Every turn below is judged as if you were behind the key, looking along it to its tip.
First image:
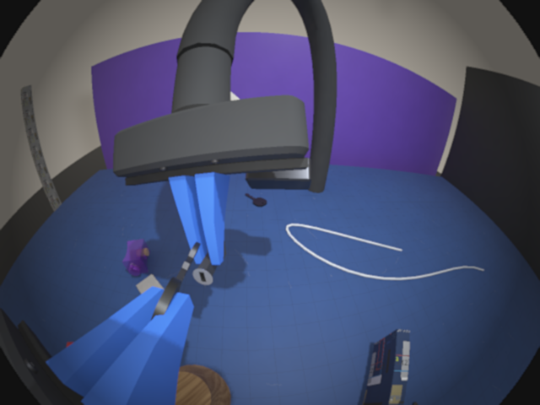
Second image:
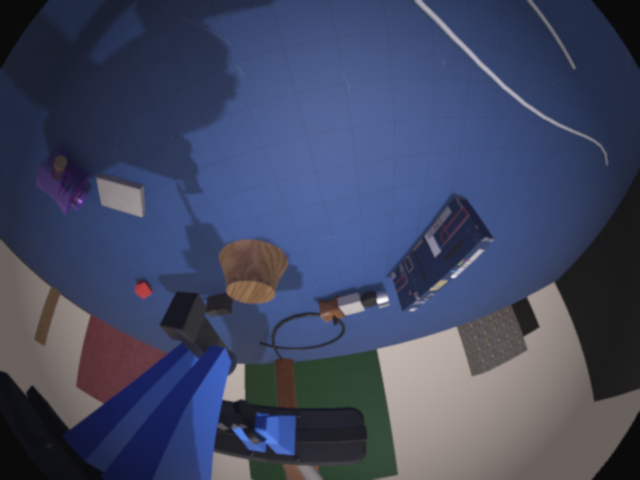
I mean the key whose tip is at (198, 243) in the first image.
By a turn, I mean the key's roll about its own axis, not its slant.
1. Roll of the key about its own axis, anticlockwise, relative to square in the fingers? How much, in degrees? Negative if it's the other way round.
-30
